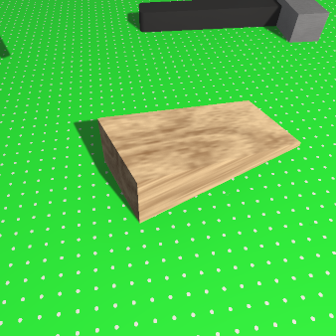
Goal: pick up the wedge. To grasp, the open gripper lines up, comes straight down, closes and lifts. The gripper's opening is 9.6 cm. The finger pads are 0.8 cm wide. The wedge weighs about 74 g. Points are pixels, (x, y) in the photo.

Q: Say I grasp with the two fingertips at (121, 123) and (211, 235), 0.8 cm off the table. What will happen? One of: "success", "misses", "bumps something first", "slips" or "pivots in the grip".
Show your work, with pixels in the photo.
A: Way in: clear.
The fingers overlap it by 2.4 cm from their tips.
Width at the pads: 5.0 cm
Once gripped, the pads press on it head-on.
Weight: about 74 g
Center of mass: (182, 149), 1.9 cm horizontally from the middle of where it's gripped
The pads can hold that.
Answer: success
